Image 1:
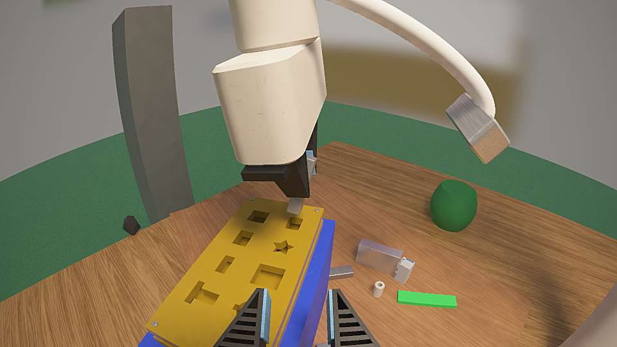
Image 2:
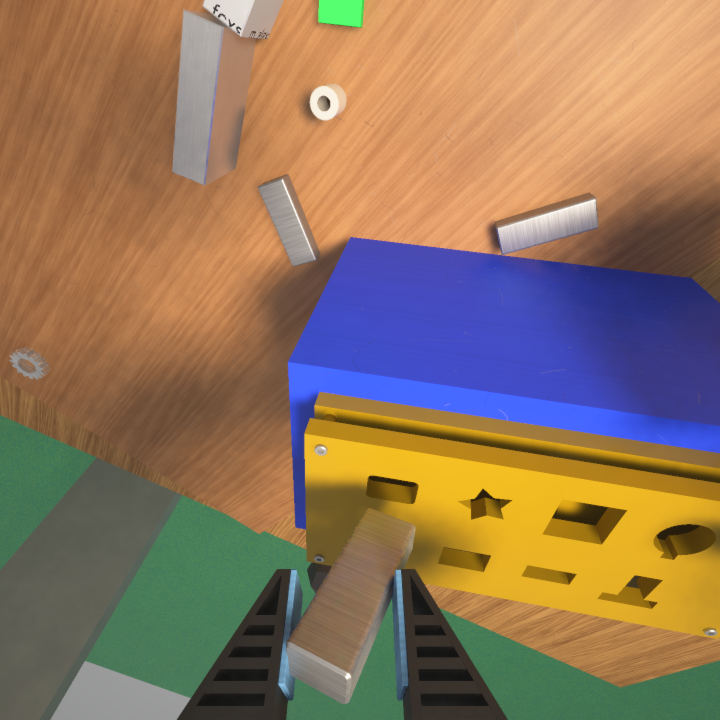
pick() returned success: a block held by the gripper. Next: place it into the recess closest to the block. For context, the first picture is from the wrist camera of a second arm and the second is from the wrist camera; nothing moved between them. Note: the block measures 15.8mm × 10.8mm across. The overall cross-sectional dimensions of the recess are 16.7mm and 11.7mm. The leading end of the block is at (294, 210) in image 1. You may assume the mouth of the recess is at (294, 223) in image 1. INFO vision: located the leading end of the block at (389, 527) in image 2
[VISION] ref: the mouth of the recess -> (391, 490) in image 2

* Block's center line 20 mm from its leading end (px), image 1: (300, 188)
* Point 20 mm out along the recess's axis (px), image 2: (385, 546)
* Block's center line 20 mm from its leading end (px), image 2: (363, 579)
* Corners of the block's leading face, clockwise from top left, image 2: (369, 507), (414, 524), (410, 547), (366, 530)
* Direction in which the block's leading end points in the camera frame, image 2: [0.40, -0.35, 0.85]
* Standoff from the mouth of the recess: 14.0 mm
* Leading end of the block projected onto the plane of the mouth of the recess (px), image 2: (394, 489)
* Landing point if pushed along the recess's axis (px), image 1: (294, 224)
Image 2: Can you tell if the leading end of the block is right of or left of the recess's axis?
Right
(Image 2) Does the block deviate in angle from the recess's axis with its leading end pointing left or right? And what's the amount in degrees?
15.5 degrees right
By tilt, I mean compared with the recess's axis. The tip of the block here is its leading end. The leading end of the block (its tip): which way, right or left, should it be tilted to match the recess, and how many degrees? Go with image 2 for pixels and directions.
Left, 15.5°
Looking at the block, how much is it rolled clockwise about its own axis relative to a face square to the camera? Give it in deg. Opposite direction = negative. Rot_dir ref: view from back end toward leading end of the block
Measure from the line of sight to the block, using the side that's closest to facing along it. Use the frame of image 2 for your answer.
-14.0
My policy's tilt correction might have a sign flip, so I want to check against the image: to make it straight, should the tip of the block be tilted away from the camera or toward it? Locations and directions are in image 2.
The tip should be tilted toward the camera.
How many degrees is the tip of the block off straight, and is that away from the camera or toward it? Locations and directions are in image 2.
12.3°, away from the camera
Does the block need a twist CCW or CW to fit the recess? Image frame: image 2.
It needs a 3.2° twist CW.
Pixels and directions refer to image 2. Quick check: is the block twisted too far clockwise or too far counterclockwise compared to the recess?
counterclockwise
